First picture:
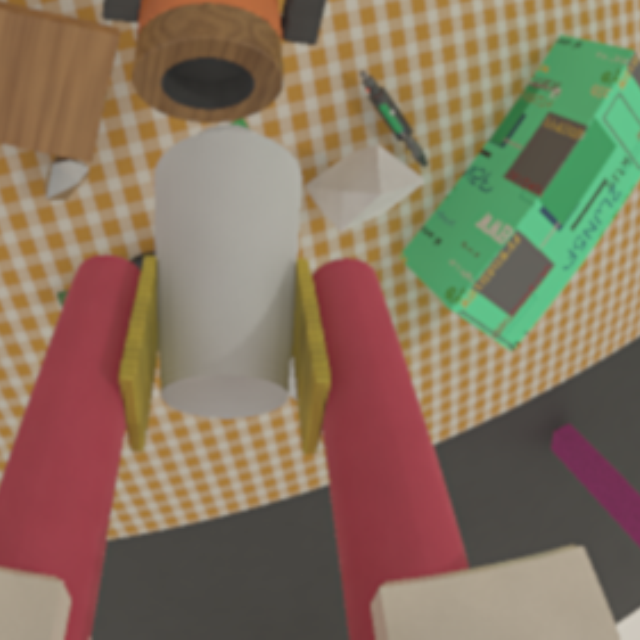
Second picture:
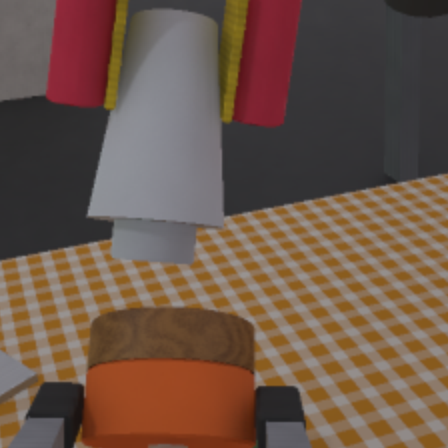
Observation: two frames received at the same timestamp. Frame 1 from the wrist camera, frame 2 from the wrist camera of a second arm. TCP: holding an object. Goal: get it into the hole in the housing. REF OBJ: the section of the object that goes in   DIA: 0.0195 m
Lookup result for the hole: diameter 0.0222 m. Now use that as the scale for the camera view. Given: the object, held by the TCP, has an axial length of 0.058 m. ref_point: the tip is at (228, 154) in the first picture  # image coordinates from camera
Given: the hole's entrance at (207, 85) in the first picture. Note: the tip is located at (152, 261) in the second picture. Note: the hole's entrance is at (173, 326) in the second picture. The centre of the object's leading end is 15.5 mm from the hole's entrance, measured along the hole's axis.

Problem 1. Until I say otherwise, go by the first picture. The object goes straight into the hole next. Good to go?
Not yet. Swing the object's tail end 17° further from the camera, pivoting on its tip. Move the object 4.9 mm to the left and 5.0 mm nearer to the camera. Then slide it straight in.
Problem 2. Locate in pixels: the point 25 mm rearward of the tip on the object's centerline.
(226, 243)
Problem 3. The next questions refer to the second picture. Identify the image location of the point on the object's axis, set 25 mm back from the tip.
(162, 154)
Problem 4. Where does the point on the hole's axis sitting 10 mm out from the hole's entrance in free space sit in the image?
(174, 280)
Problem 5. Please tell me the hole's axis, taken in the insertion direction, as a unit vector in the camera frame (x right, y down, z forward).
[-0.02, 0.87, -0.50]
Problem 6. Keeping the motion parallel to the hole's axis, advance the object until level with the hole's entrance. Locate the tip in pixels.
(148, 329)
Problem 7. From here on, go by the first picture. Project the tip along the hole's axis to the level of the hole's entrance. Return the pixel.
(228, 97)
